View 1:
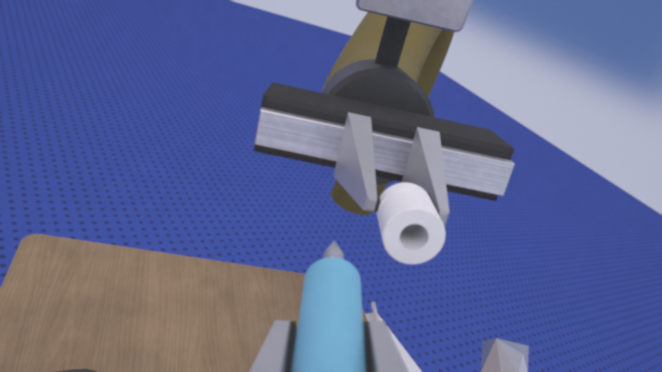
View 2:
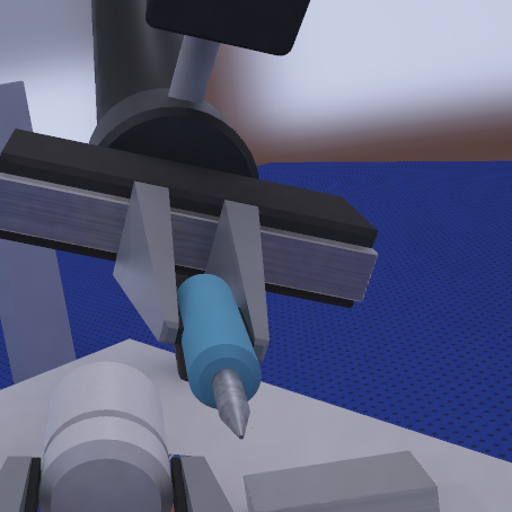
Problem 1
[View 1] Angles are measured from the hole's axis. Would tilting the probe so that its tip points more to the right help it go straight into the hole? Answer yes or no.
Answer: no

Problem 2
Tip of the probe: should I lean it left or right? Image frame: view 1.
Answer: Left.

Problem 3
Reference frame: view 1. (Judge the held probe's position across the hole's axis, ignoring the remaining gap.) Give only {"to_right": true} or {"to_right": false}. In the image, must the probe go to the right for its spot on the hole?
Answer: {"to_right": true}

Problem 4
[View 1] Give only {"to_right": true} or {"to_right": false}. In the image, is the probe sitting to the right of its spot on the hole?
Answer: {"to_right": false}
